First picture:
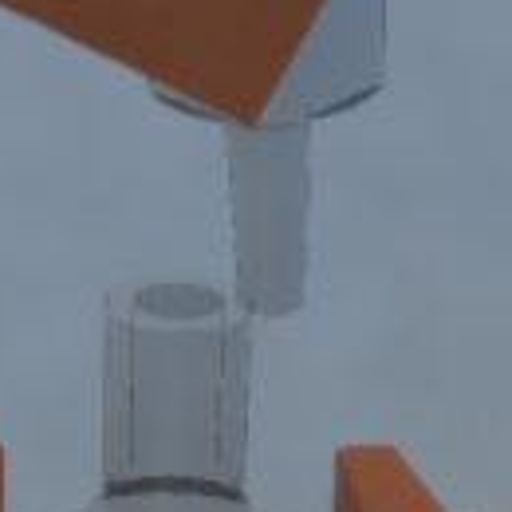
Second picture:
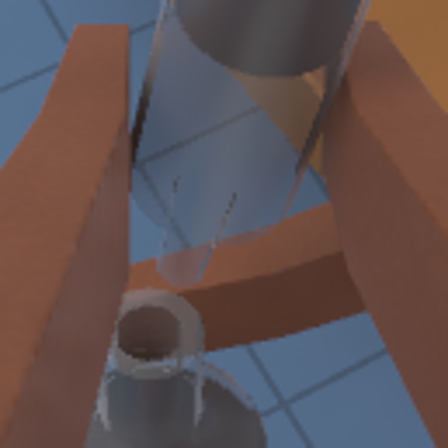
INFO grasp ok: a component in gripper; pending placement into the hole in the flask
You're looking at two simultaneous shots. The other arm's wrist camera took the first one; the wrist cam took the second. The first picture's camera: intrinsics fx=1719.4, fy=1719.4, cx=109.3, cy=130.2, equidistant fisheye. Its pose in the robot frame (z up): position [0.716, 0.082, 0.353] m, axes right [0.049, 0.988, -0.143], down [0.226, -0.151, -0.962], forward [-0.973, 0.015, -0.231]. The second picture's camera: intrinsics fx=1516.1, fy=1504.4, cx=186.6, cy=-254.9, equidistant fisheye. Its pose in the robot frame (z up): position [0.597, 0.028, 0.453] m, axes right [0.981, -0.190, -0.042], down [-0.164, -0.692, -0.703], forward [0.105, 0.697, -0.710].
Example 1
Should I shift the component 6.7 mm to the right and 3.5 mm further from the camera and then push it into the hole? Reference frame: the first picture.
No. That move goes the wrong way. Swing the component's back end 4° to the right and 8° further from the camera, pivoting on its leading end. Shift the component 6.7 mm to the left and 3.5 mm further from the camera. Then push it straight in.
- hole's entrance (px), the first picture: (178, 300)
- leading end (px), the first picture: (272, 298)
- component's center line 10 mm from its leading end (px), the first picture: (268, 172)
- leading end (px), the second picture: (180, 267)
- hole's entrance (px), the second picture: (149, 333)
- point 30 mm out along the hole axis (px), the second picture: (146, 148)
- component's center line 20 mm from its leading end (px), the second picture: (215, 158)
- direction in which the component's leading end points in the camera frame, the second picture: [-0.16, 0.76, 0.63]
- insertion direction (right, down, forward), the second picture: [-0.01, 0.81, 0.59]
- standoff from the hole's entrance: 1.9 mm
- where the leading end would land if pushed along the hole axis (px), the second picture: (180, 277)
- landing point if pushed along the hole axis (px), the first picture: (271, 323)
